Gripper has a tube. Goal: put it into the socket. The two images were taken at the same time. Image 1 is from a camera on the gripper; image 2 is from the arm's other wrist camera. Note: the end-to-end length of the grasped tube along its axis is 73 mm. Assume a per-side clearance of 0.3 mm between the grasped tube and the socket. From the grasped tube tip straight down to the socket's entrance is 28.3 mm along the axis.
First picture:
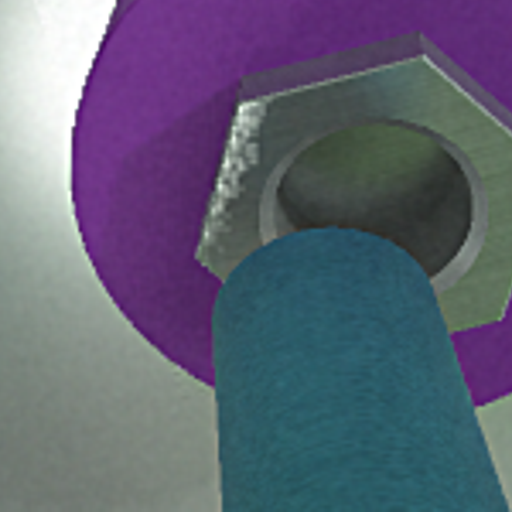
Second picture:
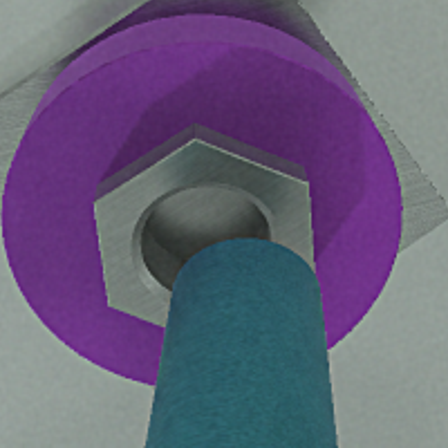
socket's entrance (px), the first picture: (374, 219)
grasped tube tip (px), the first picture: (325, 322)
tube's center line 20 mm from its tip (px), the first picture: (342, 409)
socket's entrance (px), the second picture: (206, 249)
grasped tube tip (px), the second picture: (246, 300)
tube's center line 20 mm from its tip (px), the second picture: (244, 359)
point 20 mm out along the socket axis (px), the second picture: (209, 293)
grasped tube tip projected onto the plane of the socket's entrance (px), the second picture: (237, 237)
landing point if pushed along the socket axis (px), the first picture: (323, 222)
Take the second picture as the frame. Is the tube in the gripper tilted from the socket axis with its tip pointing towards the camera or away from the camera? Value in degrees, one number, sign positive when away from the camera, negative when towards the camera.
-1
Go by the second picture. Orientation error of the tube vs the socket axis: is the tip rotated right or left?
right
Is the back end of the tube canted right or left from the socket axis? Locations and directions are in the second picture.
left
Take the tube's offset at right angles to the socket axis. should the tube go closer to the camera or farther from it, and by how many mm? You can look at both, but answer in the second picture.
farther from the camera, 2 mm
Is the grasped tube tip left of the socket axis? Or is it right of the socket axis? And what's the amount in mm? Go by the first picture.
7 mm left
